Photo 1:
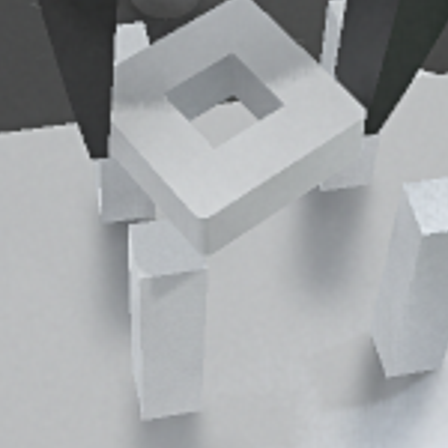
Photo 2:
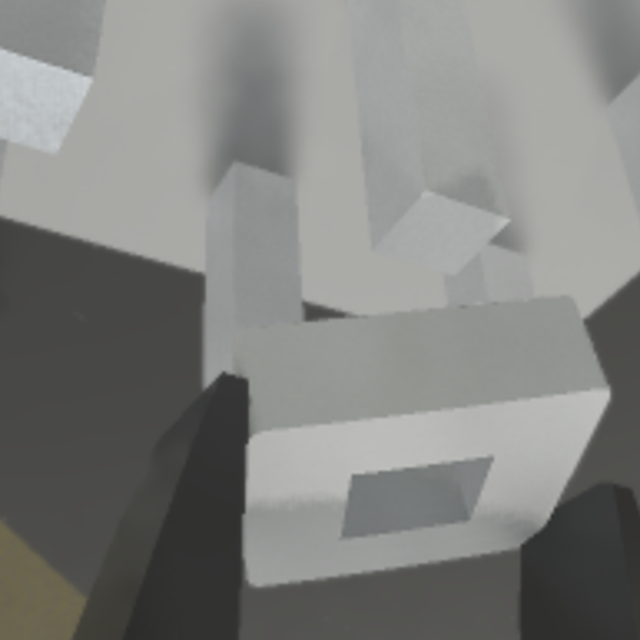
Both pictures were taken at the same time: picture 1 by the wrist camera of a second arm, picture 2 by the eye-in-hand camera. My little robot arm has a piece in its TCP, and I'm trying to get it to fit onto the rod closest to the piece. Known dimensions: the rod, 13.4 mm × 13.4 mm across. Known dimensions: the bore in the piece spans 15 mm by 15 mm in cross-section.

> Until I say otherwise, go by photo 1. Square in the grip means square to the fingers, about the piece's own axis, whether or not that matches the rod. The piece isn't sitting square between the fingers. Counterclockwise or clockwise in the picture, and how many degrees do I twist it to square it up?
Clockwise, 25°
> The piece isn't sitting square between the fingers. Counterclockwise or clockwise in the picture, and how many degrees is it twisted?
Counterclockwise, 25°
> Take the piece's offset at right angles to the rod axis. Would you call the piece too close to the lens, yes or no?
No
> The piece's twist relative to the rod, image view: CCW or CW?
CCW
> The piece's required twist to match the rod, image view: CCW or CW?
CW
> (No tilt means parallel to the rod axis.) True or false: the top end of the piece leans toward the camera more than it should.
True
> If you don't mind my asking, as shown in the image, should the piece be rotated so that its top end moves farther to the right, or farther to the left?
Its top end should move 4° farther to the right.
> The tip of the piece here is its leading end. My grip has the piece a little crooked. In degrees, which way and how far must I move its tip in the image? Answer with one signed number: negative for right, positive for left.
4°
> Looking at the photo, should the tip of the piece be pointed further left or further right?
It should be pointed further left.
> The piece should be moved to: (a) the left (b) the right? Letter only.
a
